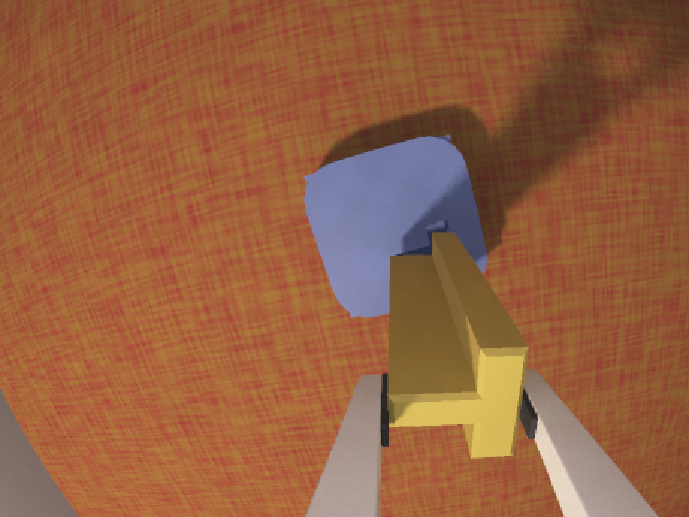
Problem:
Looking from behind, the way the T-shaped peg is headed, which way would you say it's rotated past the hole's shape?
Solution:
Clockwise.

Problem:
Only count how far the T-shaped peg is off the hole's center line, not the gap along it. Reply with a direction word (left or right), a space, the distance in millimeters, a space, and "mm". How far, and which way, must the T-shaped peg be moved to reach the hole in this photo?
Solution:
right 1.9 mm
